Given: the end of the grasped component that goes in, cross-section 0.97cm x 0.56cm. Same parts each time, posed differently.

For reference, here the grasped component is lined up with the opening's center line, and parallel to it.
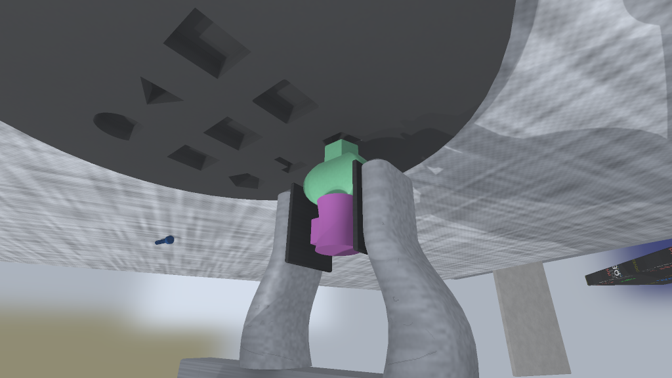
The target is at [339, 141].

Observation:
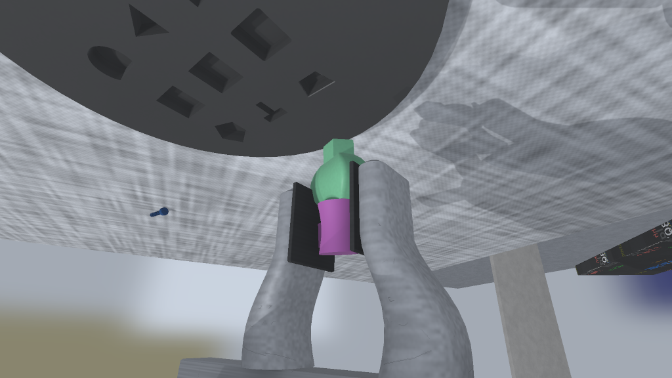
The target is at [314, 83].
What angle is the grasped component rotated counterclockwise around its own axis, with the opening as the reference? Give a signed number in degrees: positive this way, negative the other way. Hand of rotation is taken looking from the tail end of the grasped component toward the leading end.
+23
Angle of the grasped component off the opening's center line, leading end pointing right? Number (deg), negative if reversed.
-5
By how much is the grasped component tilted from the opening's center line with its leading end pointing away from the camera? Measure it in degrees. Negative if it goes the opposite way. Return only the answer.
-10
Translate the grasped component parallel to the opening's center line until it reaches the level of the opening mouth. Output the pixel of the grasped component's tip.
[338, 84]
